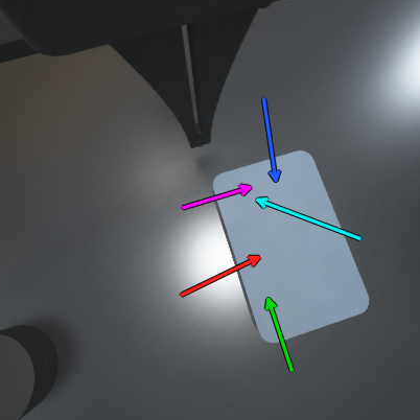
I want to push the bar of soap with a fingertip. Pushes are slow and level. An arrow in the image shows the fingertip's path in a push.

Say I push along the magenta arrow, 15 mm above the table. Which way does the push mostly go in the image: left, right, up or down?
right

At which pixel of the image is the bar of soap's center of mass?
[282, 241]

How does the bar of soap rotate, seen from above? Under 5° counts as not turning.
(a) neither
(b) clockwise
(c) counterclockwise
b
